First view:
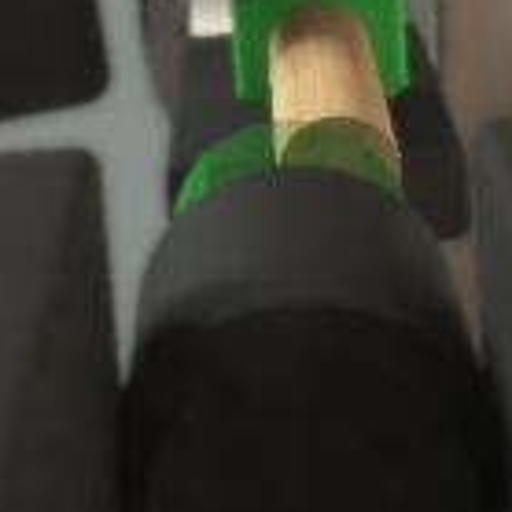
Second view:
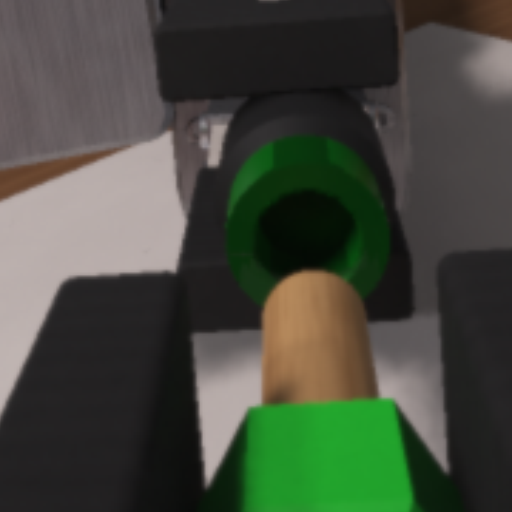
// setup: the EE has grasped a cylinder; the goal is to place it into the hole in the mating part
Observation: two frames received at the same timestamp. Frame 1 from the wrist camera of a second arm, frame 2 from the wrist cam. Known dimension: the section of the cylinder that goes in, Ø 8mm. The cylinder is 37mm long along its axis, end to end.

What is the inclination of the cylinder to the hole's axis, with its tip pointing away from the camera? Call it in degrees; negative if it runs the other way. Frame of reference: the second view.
0
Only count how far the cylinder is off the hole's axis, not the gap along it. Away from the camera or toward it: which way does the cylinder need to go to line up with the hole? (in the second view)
toward
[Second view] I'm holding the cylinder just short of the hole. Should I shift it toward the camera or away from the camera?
I should shift it toward the camera.
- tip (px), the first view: [339, 174]
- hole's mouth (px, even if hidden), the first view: [290, 230]
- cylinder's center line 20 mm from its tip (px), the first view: [323, 72]
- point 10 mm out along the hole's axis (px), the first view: [286, 165]
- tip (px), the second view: [314, 319]
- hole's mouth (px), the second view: [307, 242]
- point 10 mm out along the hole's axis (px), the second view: [310, 288]
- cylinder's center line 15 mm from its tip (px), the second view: [321, 413]
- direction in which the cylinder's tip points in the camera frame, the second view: [0.04, -0.18, 0.98]
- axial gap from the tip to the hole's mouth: 8.0 mm
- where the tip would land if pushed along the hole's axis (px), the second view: [311, 280]
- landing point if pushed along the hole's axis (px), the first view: [348, 228]
